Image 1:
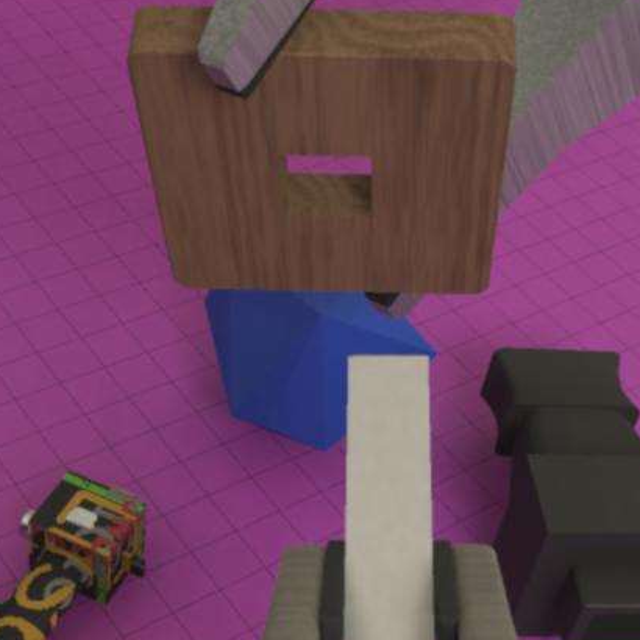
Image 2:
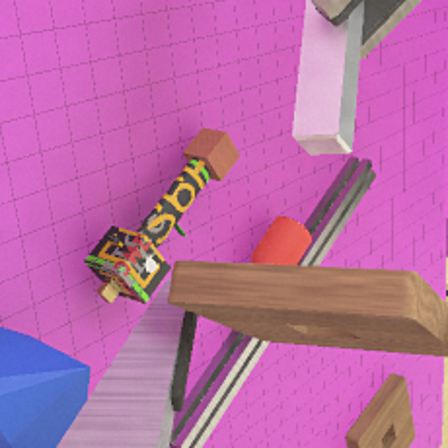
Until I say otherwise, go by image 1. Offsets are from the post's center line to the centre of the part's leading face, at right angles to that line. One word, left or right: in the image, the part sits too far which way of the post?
left
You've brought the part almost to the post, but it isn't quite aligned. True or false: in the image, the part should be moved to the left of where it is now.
False
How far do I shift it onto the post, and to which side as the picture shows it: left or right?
8.2 mm to the right
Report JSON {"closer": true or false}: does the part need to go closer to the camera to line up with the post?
{"closer": false}
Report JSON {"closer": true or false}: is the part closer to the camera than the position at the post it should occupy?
{"closer": true}
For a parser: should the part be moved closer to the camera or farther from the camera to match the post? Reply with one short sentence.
It should be moved farther from the camera.
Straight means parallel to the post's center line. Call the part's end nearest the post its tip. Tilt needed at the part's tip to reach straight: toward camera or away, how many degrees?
Away, 2°
